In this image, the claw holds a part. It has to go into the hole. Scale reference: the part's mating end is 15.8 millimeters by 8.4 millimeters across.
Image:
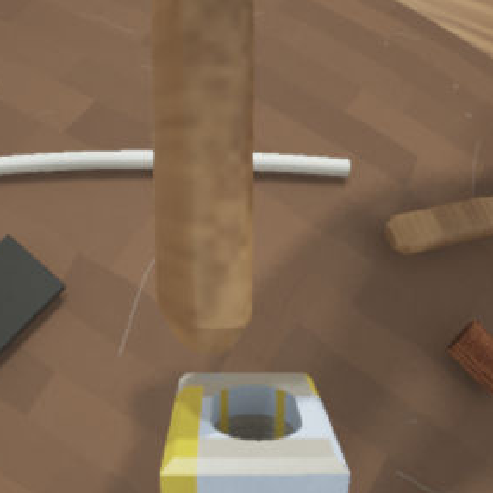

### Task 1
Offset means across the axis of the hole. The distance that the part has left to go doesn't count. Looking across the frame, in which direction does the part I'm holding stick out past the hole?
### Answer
To the left.
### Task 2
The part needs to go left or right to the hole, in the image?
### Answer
Right
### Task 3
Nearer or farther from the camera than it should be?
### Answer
nearer
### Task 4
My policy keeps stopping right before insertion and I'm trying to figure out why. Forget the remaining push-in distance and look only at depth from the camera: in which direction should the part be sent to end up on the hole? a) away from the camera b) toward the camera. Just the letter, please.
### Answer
a
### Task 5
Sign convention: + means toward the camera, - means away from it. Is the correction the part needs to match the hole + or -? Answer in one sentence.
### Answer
The correction is -.
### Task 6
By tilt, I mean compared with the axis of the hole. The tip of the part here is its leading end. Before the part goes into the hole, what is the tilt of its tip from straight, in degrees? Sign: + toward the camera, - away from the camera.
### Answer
-2.7°
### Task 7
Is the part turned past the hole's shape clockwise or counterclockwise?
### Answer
counterclockwise
